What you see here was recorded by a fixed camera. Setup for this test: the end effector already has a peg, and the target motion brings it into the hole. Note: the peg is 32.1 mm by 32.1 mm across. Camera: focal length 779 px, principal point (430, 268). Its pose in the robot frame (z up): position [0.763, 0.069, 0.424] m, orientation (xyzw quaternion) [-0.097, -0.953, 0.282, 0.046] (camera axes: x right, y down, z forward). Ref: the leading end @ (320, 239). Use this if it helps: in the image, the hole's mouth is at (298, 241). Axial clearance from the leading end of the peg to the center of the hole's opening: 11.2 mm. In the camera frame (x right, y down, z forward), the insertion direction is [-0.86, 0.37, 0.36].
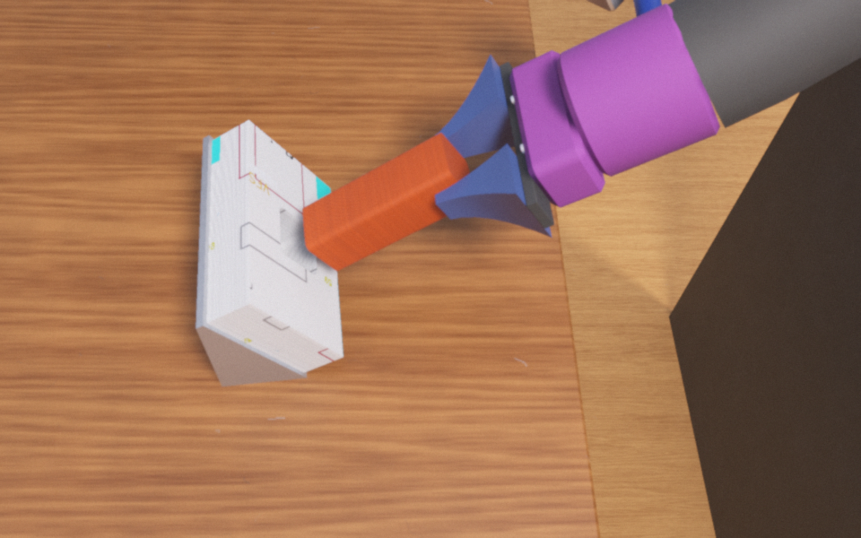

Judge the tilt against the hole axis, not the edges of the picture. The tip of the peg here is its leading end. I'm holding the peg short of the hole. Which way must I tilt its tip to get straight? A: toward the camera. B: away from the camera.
B
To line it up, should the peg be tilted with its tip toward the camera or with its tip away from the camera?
Tilt it 2° with its tip away from the camera.
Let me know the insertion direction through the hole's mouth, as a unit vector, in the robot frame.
[0.85, -0.07, -0.53]
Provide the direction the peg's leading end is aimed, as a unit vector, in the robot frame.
[0.85, -0.02, -0.53]
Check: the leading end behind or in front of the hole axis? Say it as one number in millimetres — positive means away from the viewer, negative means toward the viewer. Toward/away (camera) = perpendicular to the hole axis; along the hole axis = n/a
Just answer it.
4.7
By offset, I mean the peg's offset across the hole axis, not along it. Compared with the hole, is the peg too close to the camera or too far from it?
Too far
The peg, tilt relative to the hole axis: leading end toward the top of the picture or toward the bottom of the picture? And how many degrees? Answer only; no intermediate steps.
2° down
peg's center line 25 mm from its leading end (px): (355, 221)
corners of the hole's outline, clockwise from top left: (279, 205), (314, 231), (317, 277), (280, 252)
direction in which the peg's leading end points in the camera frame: [-0.85, 0.41, 0.33]
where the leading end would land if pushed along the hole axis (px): (305, 246)
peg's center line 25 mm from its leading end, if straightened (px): (356, 223)
